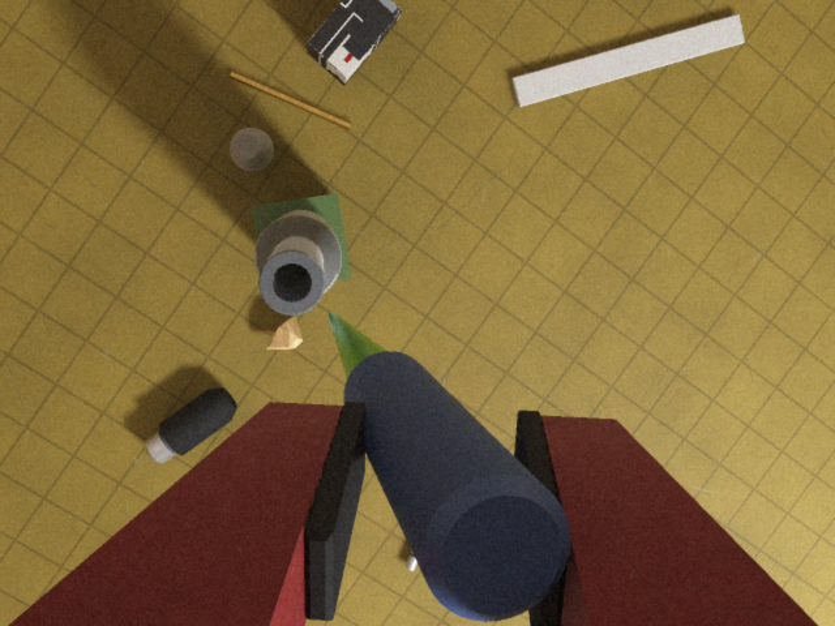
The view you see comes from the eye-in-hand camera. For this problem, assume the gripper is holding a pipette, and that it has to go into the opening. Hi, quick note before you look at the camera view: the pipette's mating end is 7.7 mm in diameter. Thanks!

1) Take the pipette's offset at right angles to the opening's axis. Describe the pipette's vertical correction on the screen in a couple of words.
Move it up
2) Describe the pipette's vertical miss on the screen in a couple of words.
Too far down
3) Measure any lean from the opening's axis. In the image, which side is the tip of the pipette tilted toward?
Left
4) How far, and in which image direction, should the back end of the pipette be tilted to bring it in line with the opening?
5° to the left
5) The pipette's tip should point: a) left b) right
b
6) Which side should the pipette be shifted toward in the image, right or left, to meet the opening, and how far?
Left, 8.3 mm
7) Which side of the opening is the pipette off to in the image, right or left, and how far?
Right, 8.3 mm
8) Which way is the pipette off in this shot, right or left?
It's off to the right.
